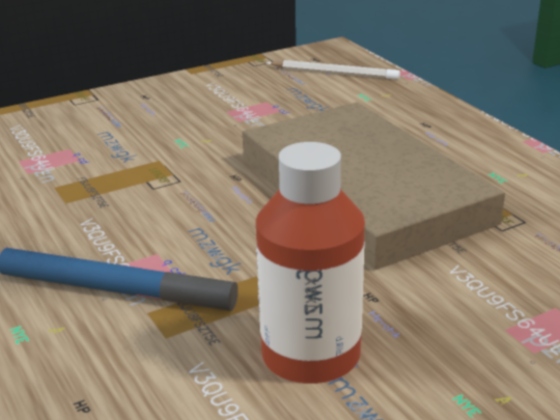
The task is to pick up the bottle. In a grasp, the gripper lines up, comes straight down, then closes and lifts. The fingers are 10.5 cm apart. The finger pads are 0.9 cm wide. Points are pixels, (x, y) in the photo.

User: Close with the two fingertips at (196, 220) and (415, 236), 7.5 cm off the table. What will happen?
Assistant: It's held firmly, and lifts cleanly.
